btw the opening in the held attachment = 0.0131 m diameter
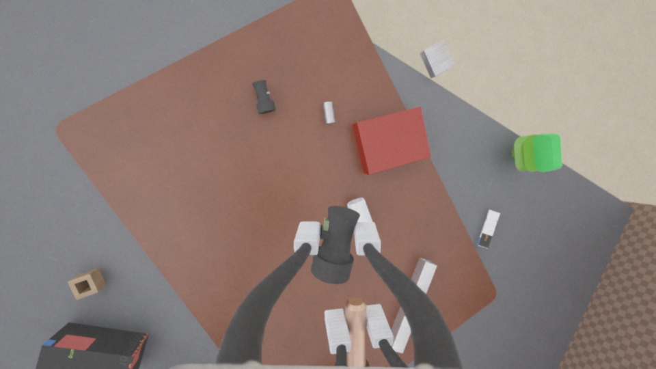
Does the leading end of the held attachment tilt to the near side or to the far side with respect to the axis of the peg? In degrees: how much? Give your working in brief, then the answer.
If it were straight, the held attachment would be seen about 60° from end-on
It's seen about 61° from end-on
Its tail end leans 61 - 60 = 1° to the far side, so its leading end points to the near side
=> 1° to the near side

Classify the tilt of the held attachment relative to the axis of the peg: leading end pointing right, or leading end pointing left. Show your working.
Leading end at [330, 273]
30 mm back along its center line: [341, 223]
If it were straight, that would be at [328, 223]
The difference has a component of 12.6 px right
At about 1.85 px/mm, that's 12.6 / 1.85 = 6.8 mm
Its tail end leans asin(6.8 / 30) = 13° that way, so its leading end points left
=> Left

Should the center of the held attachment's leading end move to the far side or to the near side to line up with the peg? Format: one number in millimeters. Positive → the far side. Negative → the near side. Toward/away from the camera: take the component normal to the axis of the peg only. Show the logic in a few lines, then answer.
Leading end at [330, 273], peg at [355, 301]
Gap along the axis ≈ 18.0 mm
Pushed straight on, it lands at [330, 301]
Its miss has a component of 0.3 px to the far side
Scale that way ≈ 1.08 px/mm
Offset = 0.3 / 1.08 = 0.3 mm
=> -0.3
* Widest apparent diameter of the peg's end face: 14 px
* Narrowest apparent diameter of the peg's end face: 9 px
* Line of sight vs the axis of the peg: 55°
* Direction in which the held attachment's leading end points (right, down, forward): [-0.20, 0.95, 0.22]
